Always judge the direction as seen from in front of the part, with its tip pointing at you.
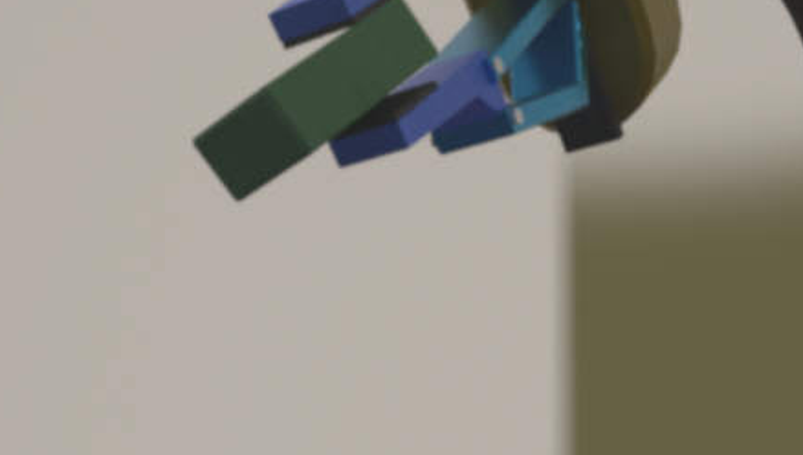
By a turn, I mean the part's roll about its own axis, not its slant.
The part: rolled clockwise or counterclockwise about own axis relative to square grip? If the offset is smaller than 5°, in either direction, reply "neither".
counterclockwise
